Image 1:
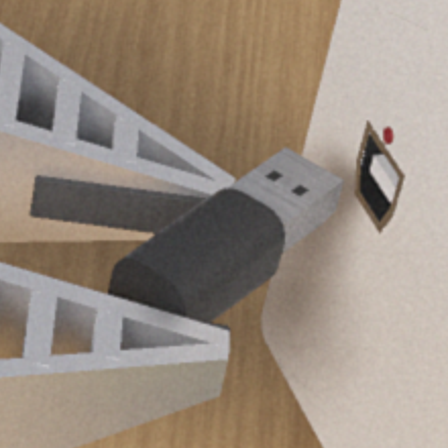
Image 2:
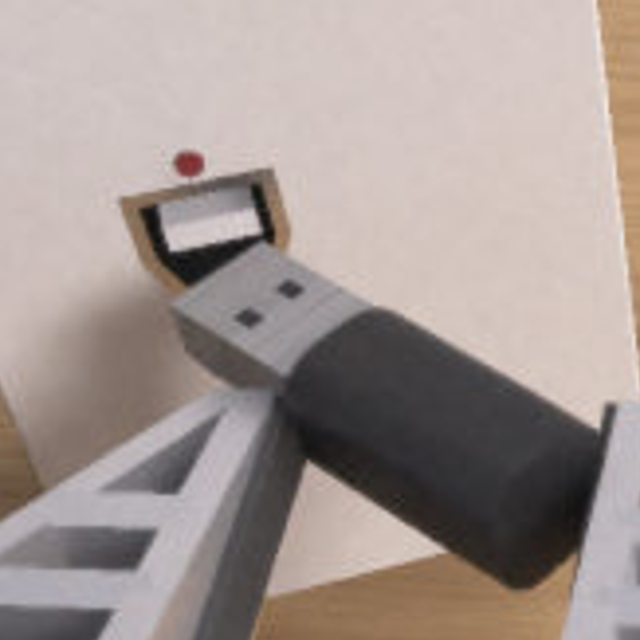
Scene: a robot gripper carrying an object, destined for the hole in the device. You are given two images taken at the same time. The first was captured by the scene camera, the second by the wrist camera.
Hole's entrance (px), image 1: (376,180)
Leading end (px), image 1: (309,187)
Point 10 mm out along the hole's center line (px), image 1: (295,189)
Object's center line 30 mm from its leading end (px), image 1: (149,303)
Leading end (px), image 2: (227,311)
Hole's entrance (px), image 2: (213,237)
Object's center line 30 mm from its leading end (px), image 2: (546,505)
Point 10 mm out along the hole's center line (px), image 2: (231,327)
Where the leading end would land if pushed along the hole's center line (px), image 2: (213,237)
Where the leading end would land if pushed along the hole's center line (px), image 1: (376,180)
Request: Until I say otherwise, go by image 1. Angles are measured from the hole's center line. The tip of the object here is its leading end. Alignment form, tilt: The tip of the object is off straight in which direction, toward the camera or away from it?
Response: The tip is off straight by 26.5° away from the camera.
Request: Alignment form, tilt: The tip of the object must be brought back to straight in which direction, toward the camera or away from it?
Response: The tip must be brought back 26.5° toward the camera.
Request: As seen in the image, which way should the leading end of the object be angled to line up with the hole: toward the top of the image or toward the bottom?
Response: bottom
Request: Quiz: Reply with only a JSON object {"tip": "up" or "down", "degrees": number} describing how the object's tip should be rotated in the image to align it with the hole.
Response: {"tip": "down", "degrees": 20.6}
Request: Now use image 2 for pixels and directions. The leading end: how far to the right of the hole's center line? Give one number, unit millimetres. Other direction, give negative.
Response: -0.1
